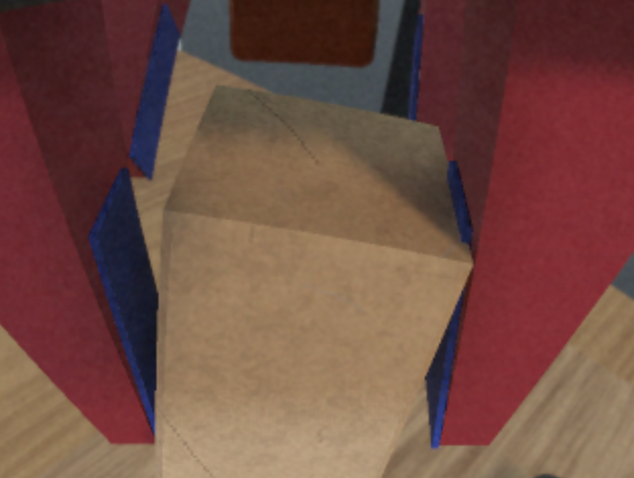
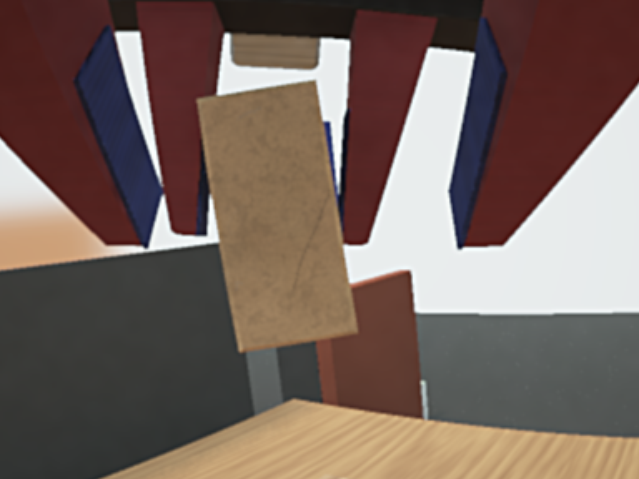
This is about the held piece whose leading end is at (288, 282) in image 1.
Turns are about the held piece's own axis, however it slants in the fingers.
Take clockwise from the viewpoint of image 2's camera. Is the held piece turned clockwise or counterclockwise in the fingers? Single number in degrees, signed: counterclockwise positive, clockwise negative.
13
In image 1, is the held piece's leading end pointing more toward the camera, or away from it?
away
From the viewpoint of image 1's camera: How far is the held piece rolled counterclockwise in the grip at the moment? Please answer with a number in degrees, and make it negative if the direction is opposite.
-13
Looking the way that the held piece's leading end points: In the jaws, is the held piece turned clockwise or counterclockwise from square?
clockwise
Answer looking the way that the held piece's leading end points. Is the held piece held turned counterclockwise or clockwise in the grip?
clockwise
